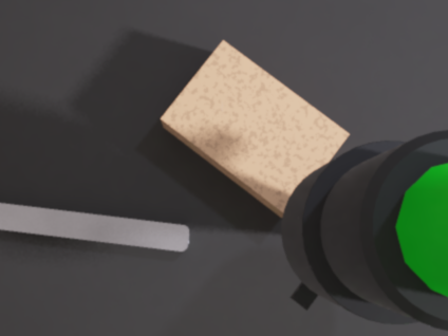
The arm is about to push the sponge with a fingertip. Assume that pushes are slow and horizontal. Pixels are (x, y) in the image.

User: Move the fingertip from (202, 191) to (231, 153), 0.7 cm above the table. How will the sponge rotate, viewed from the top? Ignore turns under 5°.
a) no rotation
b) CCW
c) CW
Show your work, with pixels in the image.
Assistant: In the image, it goes mostly up.
The center of mass is at (252, 130).
The push's line passes through the center of mass.
Pushing up, through the center of mass, slides it with almost no turn.
Answer: a
